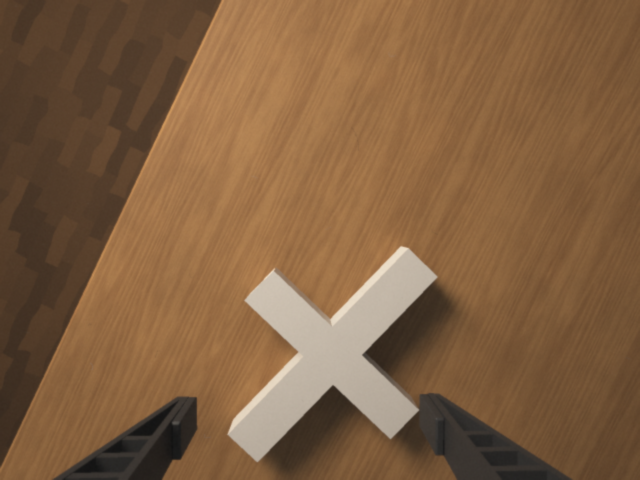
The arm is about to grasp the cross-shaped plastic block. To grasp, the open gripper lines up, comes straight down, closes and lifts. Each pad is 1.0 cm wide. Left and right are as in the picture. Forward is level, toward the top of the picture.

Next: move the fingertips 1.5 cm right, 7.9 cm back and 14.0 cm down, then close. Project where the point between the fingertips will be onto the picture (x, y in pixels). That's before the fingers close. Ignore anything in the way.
[333, 444]

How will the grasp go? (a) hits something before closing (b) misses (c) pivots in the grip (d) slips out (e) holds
a
